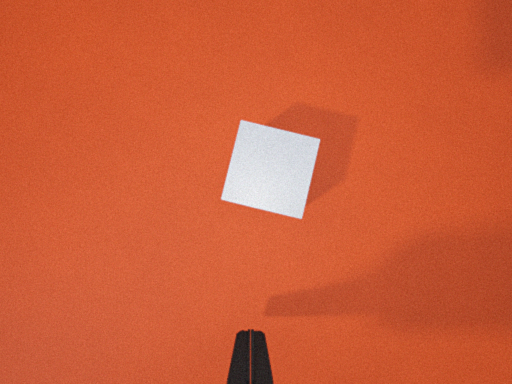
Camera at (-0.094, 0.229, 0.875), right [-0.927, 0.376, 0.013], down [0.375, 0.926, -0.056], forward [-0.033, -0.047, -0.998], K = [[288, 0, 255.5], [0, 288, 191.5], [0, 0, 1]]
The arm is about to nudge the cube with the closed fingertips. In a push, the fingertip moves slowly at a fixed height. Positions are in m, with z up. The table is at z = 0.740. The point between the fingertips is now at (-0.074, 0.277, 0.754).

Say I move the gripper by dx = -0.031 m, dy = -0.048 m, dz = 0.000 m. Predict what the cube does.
It slides, and turns counterclockwise by about 15° (seen from above).

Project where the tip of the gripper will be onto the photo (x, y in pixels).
(276, 198)

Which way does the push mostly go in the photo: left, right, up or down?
up

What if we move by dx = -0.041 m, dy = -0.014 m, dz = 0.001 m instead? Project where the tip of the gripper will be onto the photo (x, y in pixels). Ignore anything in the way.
(330, 266)

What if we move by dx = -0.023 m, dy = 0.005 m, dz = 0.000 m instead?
(306, 327)

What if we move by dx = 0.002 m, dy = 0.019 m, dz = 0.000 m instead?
(263, 383)
